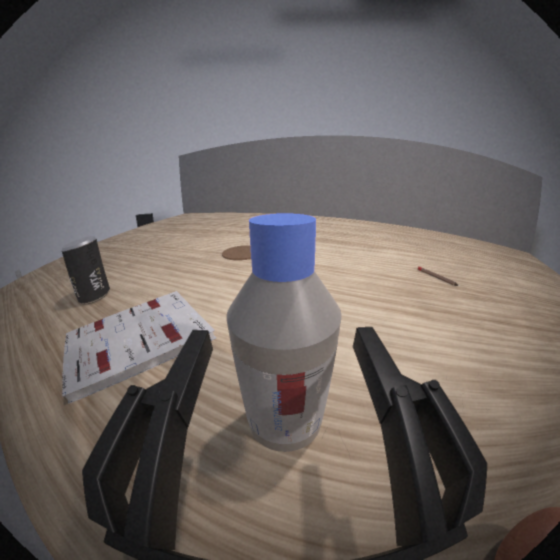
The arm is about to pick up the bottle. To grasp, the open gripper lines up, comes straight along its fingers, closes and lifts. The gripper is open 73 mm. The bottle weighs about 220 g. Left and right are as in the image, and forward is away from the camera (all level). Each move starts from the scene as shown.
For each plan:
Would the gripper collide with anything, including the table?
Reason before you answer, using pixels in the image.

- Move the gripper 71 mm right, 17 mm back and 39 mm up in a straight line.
Path of the gripper's tip: (282, 341) to (449, 282)
Height above the table: 92 mm to 131 mm
After 13 mm, a finger hits the bottle at (231, 344).
Answer: Yes.

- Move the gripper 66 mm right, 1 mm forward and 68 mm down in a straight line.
Path of the gripper's tip: (282, 341) to (373, 404)
Height above the table: 92 mm to 24 mm
After 15 mm, a finger hits the bottle at (231, 347).
Answer: Yes.

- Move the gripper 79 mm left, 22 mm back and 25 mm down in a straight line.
Path of the gripper's tip: (282, 341) to (141, 392)
Height above the table: 92 mm to 67 mm
After 10 mm, a finger hits the bottle at (338, 337).
Answer: Yes.
